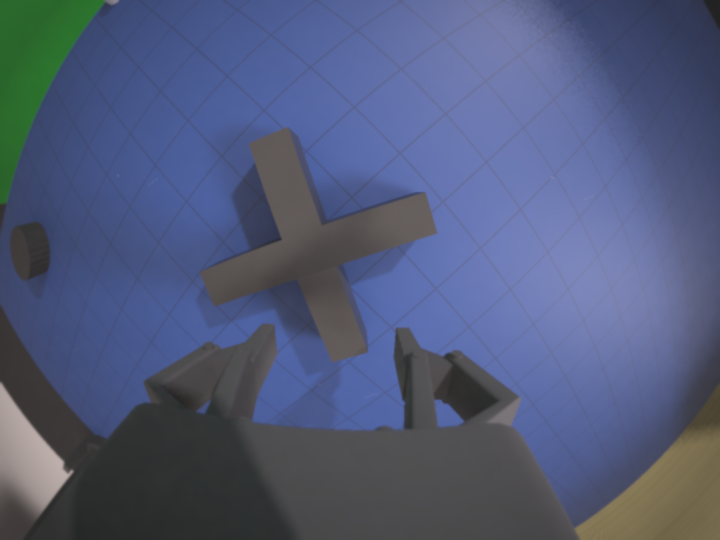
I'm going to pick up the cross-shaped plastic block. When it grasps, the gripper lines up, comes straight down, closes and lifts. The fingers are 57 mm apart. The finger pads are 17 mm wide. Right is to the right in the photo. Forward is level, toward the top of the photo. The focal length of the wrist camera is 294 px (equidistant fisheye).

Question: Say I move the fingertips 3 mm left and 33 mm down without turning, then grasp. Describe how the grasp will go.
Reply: It's held firmly, and lifts cleanly.
